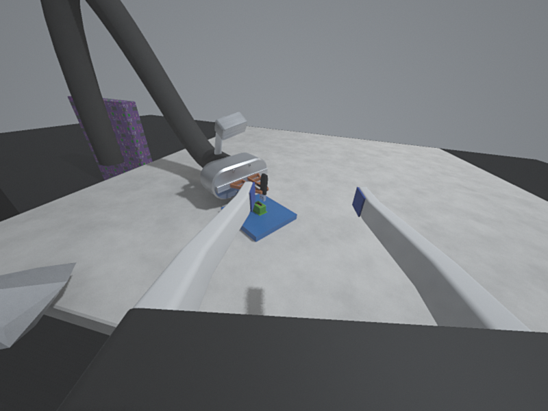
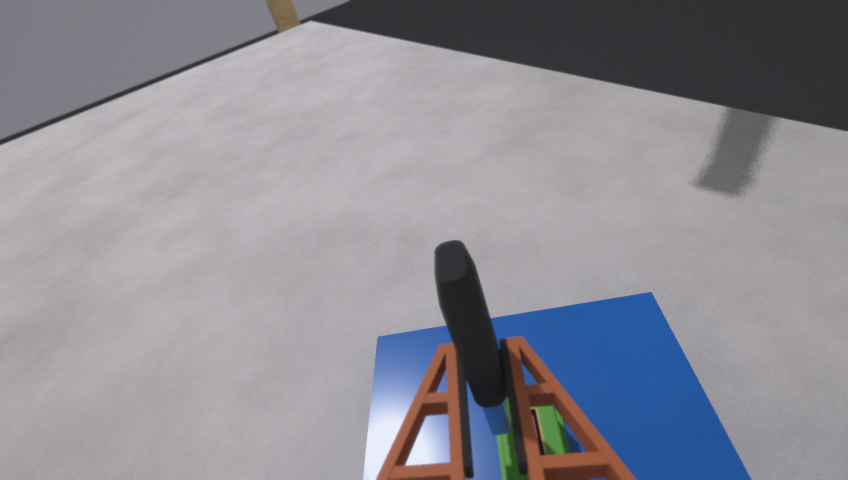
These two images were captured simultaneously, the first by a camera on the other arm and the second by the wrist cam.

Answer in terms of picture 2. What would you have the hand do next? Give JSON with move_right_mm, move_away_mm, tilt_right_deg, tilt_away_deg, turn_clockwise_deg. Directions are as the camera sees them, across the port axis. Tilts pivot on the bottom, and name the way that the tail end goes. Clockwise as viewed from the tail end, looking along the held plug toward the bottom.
{"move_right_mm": 5.8, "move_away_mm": -2.2, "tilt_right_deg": 2, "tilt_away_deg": -2, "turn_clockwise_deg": 0}
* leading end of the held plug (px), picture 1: (262, 199)
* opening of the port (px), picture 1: (259, 204)
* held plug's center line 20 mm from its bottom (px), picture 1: (263, 189)
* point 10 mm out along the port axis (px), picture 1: (259, 199)
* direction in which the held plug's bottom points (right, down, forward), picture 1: [-0.12, 0.85, 0.51]
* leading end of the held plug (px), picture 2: (499, 410)
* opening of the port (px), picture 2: (530, 433)
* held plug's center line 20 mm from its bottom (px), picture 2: (481, 356)
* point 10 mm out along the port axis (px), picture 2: (525, 410)
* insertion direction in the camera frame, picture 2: [0.24, 0.76, 0.60]
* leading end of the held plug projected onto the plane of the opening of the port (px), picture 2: (503, 429)
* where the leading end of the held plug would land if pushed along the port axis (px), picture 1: (262, 203)
